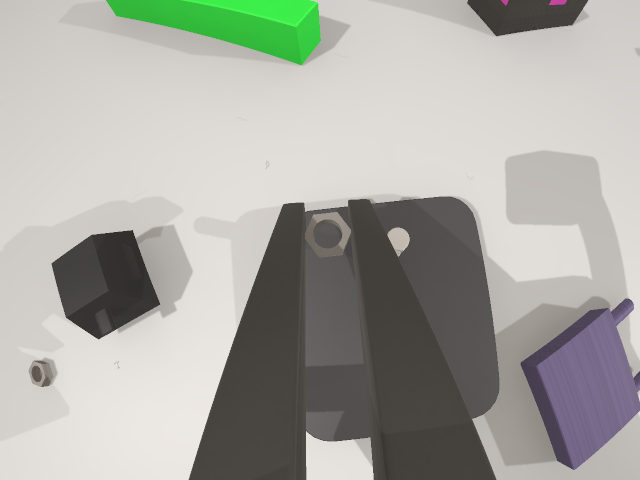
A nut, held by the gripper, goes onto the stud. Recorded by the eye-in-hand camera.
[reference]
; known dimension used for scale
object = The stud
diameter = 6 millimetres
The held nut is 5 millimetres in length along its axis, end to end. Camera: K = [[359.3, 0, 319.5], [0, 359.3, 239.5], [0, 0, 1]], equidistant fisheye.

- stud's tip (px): [398, 238]
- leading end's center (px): [328, 236]
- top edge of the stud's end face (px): [397, 227]
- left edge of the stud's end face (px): [386, 238]
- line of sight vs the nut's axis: 8°
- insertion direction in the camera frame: [0.05, 0.23, 0.97]
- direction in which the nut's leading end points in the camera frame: [0.06, 0.13, 0.99]
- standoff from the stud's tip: 0.7 mm
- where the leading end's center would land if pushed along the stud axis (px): [328, 237]

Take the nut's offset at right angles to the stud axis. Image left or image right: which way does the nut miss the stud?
Image left

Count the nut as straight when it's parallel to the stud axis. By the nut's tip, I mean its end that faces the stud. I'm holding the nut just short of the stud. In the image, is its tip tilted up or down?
Up

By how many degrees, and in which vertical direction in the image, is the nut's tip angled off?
6° up
